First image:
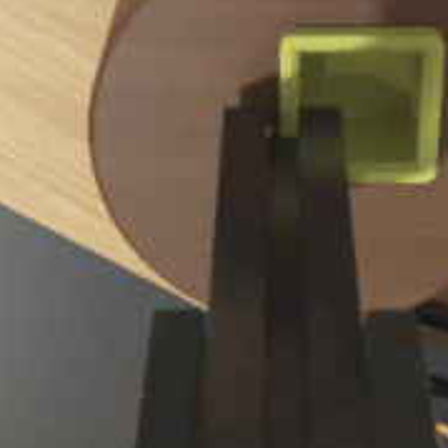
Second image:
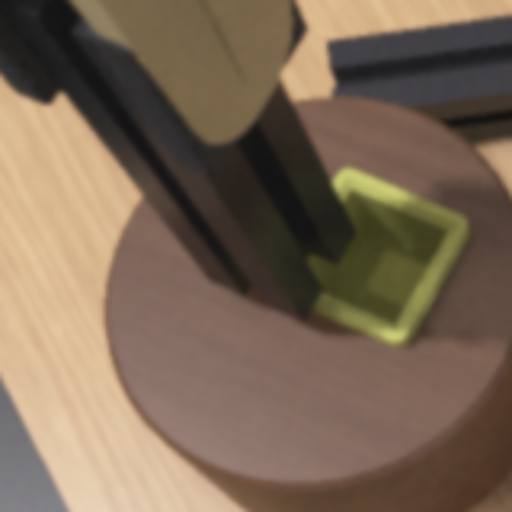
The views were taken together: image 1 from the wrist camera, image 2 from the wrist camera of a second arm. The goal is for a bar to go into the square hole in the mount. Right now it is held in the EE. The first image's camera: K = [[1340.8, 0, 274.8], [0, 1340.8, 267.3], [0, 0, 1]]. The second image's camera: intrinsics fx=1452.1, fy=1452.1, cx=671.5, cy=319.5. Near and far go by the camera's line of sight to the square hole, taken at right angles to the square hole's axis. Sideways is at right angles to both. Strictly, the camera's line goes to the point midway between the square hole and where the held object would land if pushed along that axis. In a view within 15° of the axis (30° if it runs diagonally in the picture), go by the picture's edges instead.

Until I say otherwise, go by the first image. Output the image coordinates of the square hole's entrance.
[360, 111]
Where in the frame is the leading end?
[282, 159]
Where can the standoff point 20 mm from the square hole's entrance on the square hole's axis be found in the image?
[367, 163]
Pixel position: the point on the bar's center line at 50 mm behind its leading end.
[283, 316]
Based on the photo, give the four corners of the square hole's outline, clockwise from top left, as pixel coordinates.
[299, 53], [425, 53], [418, 166], [298, 166]
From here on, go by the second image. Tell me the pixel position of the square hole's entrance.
[371, 252]
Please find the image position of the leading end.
[284, 257]
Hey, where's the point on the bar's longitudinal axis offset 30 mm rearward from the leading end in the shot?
[238, 185]
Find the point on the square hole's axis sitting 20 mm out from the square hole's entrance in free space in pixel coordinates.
[349, 206]
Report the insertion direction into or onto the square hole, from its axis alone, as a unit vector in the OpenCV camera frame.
[0.00, 0.36, 0.93]
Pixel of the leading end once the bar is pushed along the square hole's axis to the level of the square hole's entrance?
[287, 261]
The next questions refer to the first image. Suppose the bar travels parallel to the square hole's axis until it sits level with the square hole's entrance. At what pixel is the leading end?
[282, 153]
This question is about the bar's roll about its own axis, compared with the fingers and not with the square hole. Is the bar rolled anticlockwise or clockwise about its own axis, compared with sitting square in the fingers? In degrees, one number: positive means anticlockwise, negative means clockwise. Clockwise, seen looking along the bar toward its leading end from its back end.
0.0
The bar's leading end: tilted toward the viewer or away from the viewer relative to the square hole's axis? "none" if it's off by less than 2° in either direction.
none
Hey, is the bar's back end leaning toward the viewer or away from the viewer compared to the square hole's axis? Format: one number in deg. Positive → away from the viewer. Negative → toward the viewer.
0.0
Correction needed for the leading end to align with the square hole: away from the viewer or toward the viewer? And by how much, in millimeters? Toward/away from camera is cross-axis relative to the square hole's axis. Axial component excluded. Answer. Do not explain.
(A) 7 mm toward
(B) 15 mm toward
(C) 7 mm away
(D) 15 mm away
A
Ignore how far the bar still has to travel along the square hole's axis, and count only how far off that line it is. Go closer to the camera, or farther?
Closer.
